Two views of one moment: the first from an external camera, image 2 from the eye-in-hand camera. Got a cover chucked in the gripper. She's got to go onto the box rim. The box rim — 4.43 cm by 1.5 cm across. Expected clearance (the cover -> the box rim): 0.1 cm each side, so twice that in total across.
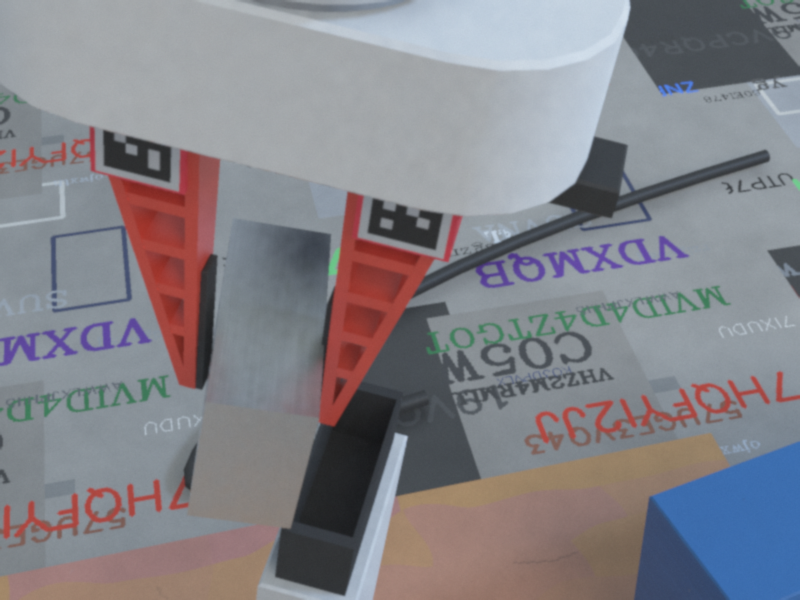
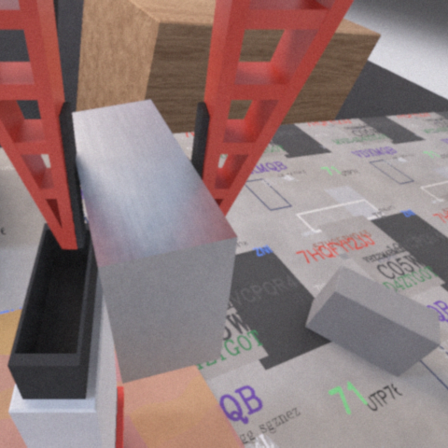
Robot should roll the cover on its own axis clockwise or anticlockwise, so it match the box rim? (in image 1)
clockwise
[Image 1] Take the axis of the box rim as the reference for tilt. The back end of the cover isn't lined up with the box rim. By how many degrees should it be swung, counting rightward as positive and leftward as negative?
-4.2°
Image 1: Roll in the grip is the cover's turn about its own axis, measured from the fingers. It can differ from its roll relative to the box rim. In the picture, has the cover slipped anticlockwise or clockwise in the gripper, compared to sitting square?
anticlockwise
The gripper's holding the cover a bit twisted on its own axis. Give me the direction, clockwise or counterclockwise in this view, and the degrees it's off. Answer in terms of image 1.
Counterclockwise, 12.7°
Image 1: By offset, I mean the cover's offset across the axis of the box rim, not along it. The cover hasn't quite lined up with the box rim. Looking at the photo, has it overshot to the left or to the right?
It has overshot to the left.
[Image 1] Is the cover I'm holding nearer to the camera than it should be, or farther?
It's farther than it should be.
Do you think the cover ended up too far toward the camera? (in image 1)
No
